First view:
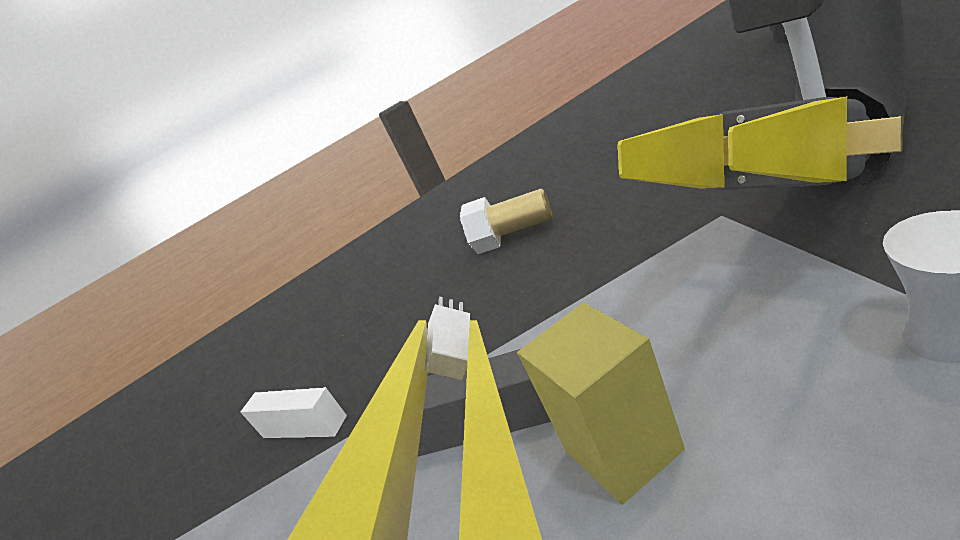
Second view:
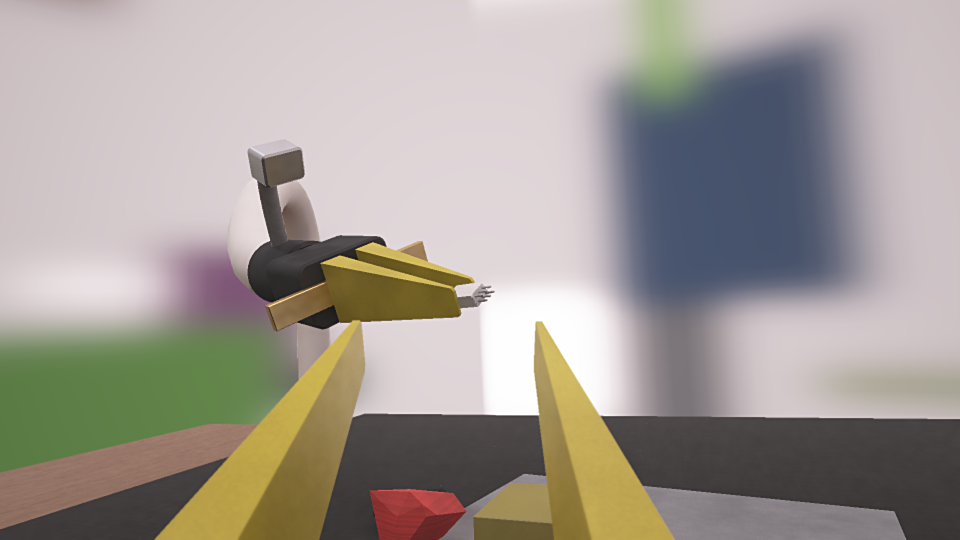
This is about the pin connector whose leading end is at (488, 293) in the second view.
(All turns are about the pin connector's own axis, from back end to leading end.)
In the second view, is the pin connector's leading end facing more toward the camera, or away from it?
toward
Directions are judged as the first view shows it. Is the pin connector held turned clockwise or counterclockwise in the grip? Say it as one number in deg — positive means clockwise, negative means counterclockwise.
19
